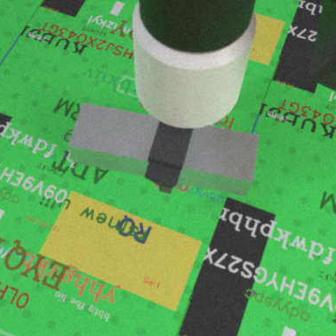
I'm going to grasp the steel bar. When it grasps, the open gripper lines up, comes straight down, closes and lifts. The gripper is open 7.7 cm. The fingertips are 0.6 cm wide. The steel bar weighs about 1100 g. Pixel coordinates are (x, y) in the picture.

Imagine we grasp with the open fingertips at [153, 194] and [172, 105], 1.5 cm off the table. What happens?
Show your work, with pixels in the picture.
Way in: clear.
The fingers overlap it by 1.2 cm from their tips.
Width at the pads: 3.7 cm
Once gripped, the pads press on it head-on.
Weight: about 1100 g
Center of mass: [163, 149], 0.0 cm horizontally from the middle of where it's gripped
The pads can hold that.
Answer: It's held firmly, and lifts cleanly.
